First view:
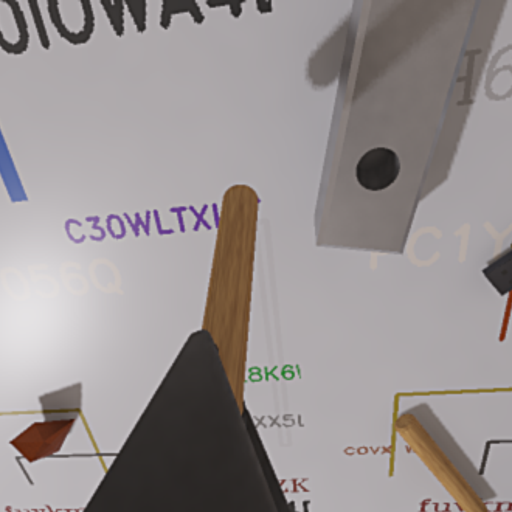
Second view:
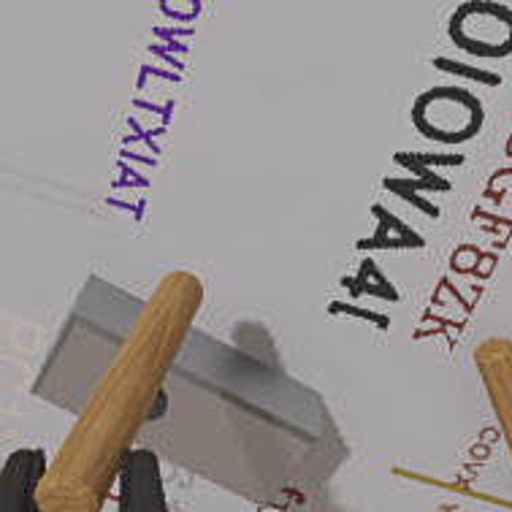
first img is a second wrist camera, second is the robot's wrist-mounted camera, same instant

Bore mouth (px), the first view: [377, 169]
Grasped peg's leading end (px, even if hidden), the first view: [240, 198]
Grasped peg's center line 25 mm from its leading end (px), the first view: [234, 248]
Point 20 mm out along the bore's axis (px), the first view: [387, 196]
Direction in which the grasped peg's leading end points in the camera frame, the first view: [0.08, -0.74, 0.67]
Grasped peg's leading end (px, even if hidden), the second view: [182, 289]
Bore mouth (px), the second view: [144, 401]
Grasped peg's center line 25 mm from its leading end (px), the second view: [155, 338]
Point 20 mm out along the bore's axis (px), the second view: [132, 447]
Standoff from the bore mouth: 10.3 mm
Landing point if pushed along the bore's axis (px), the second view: [186, 269]
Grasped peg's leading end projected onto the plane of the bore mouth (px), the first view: [243, 185]
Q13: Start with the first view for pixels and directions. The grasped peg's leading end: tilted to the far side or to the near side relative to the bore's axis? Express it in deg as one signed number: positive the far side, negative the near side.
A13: -7
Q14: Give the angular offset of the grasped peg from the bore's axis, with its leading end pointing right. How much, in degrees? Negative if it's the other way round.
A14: 1
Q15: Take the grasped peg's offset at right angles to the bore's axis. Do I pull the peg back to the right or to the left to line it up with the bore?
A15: right
